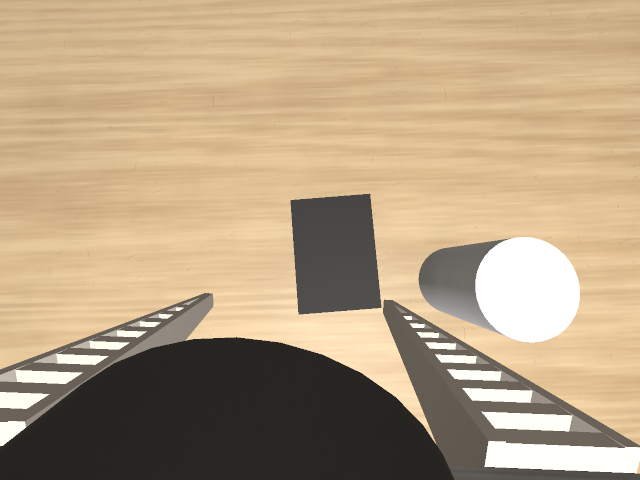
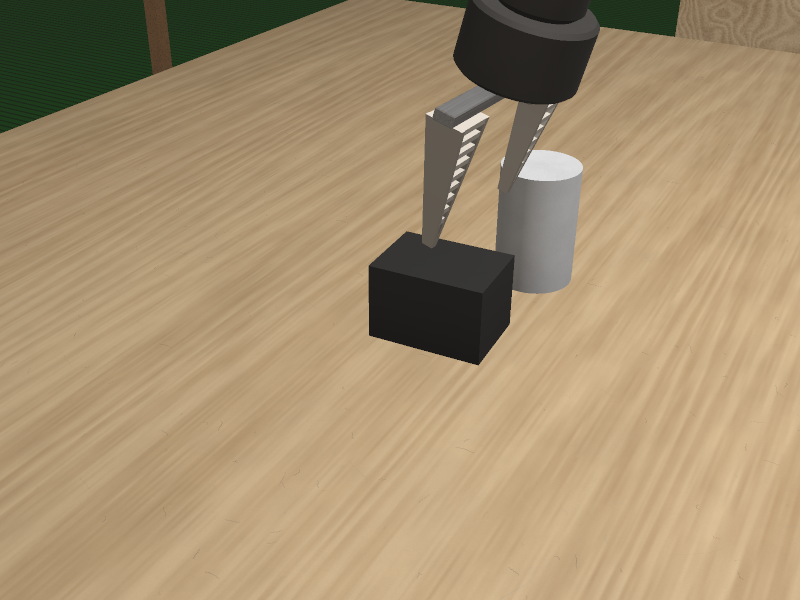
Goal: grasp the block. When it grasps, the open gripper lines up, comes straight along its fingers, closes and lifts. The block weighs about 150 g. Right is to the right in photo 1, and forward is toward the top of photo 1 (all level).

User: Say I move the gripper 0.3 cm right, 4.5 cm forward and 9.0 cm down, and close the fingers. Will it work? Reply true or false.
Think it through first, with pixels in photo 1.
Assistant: Open fingertips: (264, 228) and (360, 231)
Their height above the table: -0.1 cm
Way in: a finger hits the block at (375, 247).
Answer: false

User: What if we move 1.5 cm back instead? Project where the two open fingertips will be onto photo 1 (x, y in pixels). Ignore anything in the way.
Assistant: (212, 333) and (384, 340)

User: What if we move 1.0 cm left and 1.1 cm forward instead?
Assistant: (191, 274) and (359, 280)

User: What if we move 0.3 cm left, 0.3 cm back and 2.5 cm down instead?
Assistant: (226, 300) and (367, 305)

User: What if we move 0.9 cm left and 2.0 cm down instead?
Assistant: (211, 295) and (356, 300)

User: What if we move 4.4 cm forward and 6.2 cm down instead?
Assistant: (251, 223) and (361, 227)

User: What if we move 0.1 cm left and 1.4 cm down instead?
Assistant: (222, 296) and (375, 302)

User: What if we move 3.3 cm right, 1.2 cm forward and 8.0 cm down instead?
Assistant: (300, 269) and (402, 273)
